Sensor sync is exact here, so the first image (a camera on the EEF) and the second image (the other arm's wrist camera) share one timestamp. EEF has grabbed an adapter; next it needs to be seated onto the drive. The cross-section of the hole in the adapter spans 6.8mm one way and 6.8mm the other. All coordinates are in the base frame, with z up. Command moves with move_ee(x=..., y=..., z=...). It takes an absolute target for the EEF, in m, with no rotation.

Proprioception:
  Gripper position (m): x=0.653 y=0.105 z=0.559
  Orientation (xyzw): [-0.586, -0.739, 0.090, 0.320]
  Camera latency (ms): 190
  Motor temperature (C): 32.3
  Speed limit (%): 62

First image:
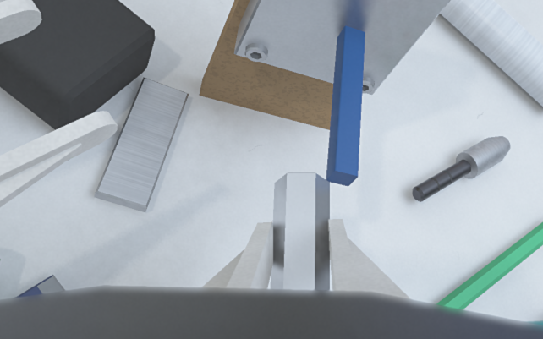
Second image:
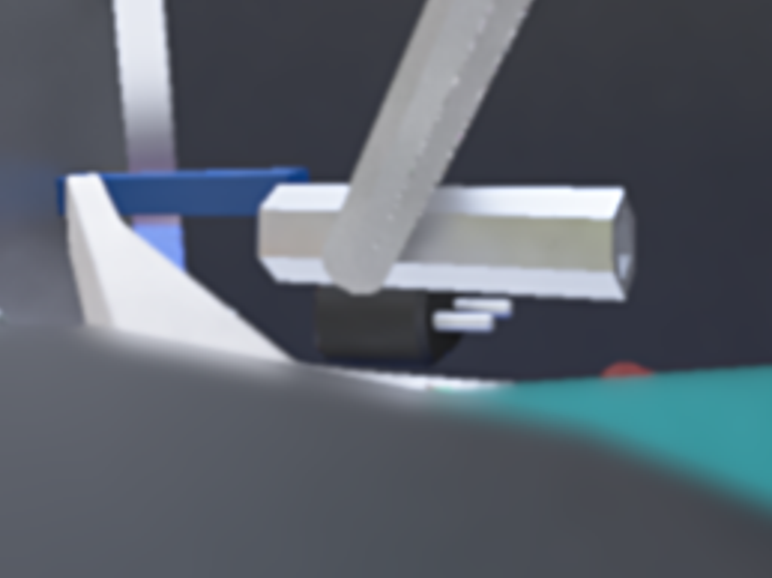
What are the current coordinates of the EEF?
x=0.653 y=0.105 z=0.559
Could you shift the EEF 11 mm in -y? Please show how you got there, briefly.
Now at x=0.653 y=0.105 z=0.559
Move by x=0.000 y=-0.011 z=0.000
x: 0.653 + 0.000 = 0.653
y: 0.105 - 0.011 = 0.094
z: 0.559 + 0.000 = 0.559
Answer: move_ee(x=0.653, y=0.094, z=0.559)
